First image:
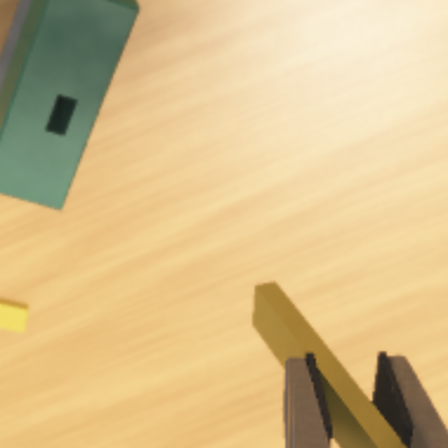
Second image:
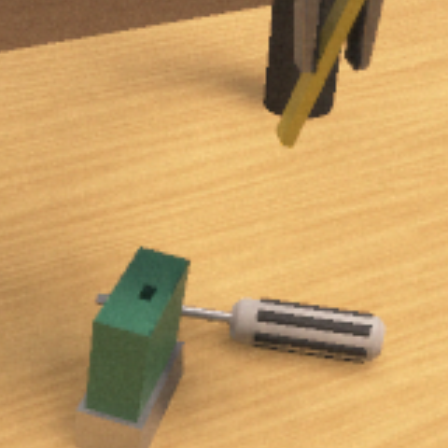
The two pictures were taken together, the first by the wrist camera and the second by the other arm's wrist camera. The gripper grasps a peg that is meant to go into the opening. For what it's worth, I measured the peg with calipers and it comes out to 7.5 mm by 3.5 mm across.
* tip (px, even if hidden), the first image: [262, 301]
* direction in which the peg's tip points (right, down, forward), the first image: [-0.34, -0.60, 0.73]
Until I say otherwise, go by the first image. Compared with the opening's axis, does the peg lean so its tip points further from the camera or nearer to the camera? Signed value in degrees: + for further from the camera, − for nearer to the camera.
-6
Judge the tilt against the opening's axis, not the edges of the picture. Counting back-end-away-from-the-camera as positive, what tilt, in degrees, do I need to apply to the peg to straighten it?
-6 degrees
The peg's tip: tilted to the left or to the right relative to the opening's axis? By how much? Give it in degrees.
left, 10 deg
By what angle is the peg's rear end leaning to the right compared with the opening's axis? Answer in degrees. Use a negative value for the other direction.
+10
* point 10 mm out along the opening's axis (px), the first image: [63, 132]
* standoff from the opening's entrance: 57 mm
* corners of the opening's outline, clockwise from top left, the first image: [58, 93], [78, 100], [64, 136], [44, 130]
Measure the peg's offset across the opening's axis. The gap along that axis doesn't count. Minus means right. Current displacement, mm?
-24 mm
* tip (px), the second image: [283, 140]
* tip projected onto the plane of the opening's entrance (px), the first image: [200, 160]
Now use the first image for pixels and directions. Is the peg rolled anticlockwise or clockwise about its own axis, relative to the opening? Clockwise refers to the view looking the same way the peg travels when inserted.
anticlockwise
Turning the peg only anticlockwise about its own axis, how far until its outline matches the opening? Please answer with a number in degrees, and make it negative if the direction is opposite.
-23
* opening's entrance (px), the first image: [61, 115]
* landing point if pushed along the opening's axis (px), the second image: [241, 319]
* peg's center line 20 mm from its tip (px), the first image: [320, 378]
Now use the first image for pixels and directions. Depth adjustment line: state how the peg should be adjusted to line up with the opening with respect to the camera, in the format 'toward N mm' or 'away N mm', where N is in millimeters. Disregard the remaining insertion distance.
toward 19 mm
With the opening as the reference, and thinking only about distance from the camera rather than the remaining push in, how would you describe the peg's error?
Further from the camera than the target
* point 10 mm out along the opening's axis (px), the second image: [151, 265]
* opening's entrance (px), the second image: [147, 292]
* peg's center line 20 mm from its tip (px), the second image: [317, 67]
